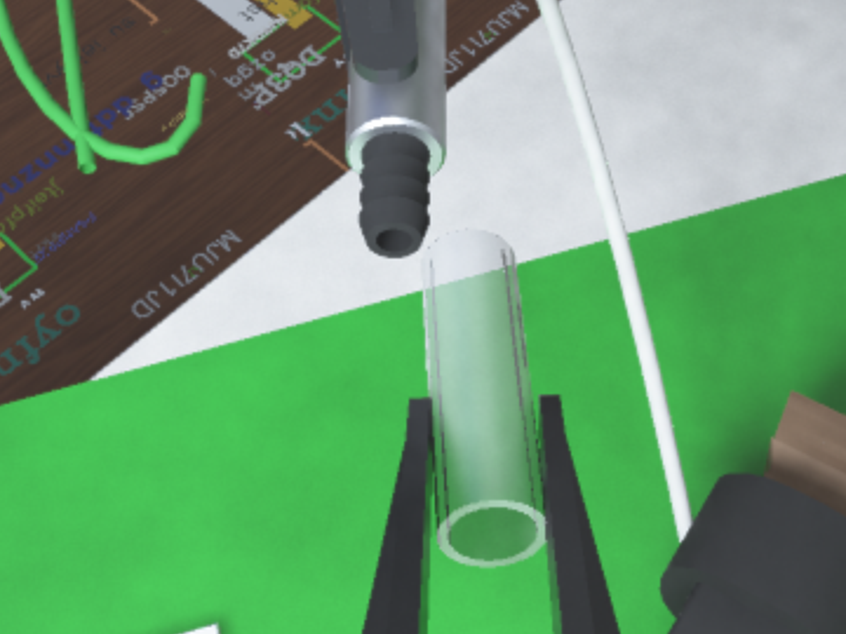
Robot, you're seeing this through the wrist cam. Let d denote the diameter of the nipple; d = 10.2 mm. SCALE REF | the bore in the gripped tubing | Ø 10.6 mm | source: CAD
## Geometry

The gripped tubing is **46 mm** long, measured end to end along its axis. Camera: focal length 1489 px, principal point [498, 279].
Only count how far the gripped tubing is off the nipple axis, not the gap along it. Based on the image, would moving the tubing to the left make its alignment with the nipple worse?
No
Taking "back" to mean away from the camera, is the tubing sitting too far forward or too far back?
too far back
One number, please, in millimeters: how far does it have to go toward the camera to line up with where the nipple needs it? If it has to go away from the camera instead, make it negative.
+1.3 mm
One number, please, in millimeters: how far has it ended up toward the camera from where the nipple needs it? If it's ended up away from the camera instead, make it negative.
-1.3 mm
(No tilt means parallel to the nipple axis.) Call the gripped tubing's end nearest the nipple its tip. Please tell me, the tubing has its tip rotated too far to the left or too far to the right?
Too far to the left.
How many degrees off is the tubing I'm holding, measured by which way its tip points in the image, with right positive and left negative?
-3°
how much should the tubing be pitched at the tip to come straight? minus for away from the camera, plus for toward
+8°
